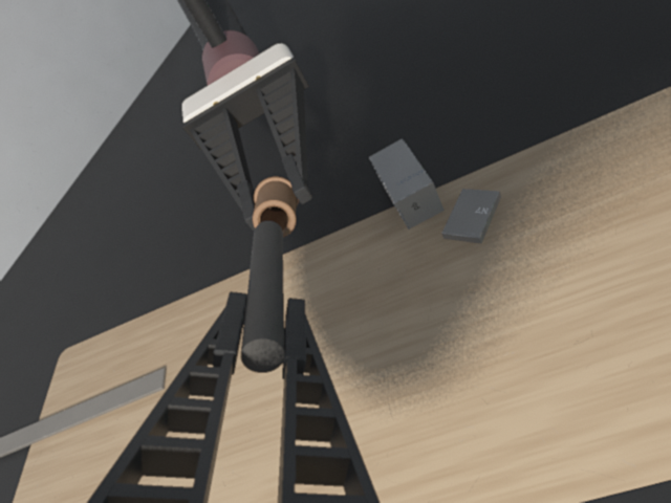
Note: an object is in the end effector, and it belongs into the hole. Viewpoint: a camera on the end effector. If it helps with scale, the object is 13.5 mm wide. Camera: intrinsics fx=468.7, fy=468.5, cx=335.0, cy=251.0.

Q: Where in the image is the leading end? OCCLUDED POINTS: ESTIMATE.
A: (268, 234)

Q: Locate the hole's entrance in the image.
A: (274, 220)

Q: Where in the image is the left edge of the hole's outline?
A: (259, 218)

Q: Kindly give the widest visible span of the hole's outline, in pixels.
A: 29 px

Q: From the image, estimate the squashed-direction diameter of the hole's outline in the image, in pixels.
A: 26 px

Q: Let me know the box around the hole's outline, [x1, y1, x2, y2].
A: [259, 207, 288, 233]

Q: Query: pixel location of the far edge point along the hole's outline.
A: (272, 233)

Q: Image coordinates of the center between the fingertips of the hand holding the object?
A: (266, 305)

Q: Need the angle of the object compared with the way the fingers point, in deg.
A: 2.5°

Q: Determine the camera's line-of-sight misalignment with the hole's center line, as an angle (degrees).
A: 23.9°

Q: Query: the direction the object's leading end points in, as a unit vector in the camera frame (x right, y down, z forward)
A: [-0.11, -0.47, 0.88]

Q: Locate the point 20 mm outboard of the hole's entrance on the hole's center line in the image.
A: (272, 238)

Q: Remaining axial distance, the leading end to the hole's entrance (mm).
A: 6.7 mm

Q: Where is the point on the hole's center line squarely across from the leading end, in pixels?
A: (273, 226)

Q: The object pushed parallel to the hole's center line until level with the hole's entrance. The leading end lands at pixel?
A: (269, 228)

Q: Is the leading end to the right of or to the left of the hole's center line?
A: left

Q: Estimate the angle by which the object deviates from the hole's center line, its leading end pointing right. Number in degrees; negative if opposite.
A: -1.8

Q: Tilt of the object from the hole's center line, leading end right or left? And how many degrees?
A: left, 1.8°

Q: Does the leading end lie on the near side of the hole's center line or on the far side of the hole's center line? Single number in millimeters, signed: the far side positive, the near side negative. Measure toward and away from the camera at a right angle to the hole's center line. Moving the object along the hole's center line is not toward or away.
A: 4.4
